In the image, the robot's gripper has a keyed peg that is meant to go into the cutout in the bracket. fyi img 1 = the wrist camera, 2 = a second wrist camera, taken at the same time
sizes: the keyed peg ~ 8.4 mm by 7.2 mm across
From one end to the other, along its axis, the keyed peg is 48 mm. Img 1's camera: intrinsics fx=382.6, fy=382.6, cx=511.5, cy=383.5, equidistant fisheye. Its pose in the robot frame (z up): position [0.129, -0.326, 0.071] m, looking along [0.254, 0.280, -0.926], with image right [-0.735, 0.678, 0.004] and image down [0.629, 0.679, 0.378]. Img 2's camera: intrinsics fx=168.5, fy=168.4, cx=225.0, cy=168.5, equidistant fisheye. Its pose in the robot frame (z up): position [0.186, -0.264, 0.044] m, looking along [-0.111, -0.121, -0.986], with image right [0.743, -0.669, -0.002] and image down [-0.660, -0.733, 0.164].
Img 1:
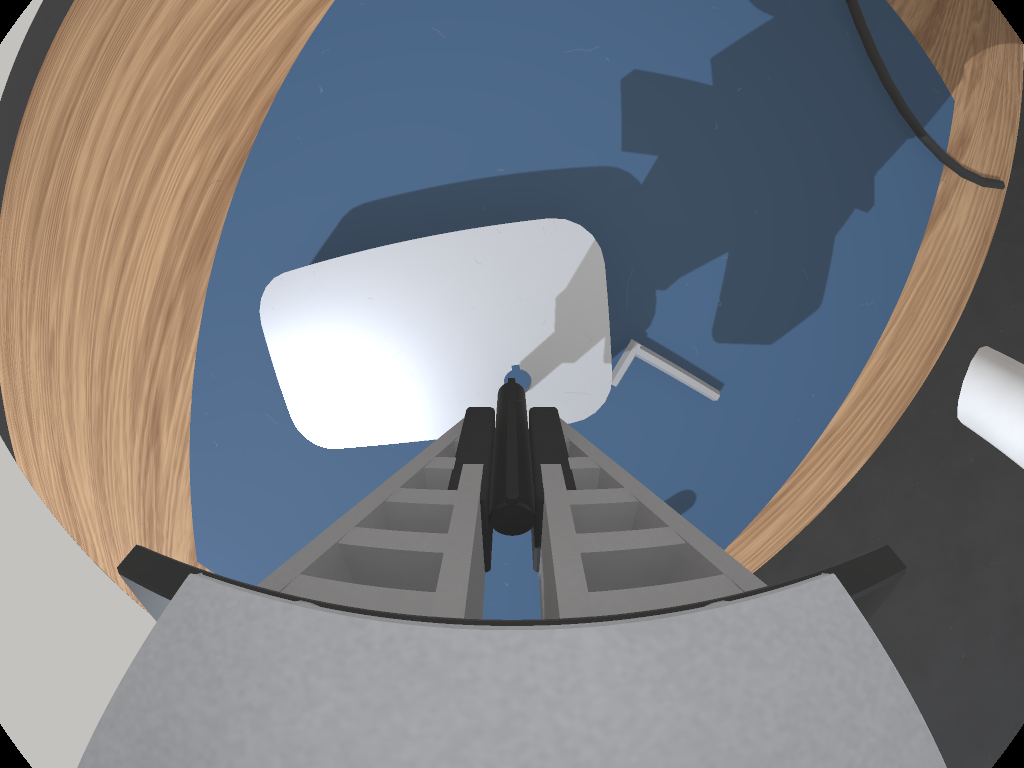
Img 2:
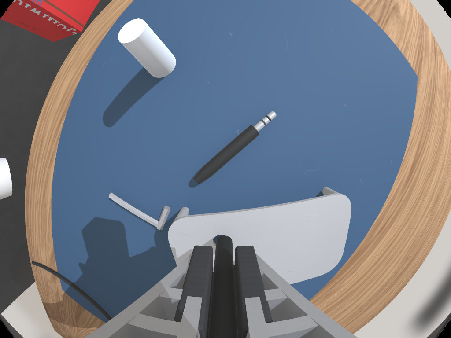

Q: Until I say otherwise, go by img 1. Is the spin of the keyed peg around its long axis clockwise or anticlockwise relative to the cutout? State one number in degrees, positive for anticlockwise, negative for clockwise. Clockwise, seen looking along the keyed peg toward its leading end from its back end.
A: -8

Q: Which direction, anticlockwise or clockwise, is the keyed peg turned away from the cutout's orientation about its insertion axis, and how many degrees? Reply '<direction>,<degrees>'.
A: clockwise,8

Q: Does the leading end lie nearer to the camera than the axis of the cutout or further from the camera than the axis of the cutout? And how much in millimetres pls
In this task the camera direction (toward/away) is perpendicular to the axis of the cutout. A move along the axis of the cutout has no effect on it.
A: 2 mm further

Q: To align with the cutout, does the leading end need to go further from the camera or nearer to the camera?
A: Nearer
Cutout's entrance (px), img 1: [517, 382]
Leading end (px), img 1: [511, 394]
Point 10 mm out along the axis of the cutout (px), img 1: [518, 397]
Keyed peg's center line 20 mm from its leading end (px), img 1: [511, 432]
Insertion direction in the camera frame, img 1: [0.00, -0.38, 0.93]
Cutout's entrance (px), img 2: [220, 241]
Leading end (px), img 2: [224, 241]
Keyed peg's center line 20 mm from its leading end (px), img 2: [223, 272]
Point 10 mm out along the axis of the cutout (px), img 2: [220, 254]
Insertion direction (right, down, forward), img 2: [0.00, -0.16, 0.99]
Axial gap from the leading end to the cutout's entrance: 3 mm
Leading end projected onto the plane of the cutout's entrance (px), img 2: [224, 237]
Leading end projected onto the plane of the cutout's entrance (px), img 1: [511, 389]
